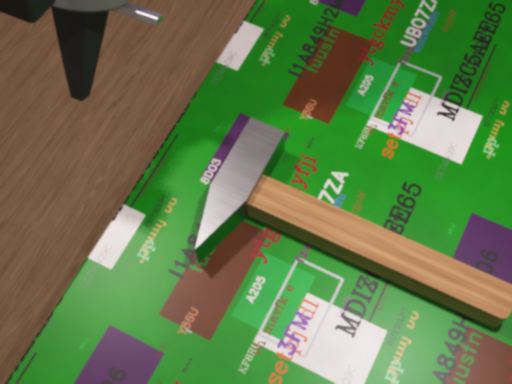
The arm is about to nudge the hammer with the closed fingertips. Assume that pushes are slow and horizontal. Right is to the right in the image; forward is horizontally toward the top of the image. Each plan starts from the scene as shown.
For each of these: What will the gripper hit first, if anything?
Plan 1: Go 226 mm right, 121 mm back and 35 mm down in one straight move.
The hammer
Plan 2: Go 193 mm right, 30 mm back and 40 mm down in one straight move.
The hammer
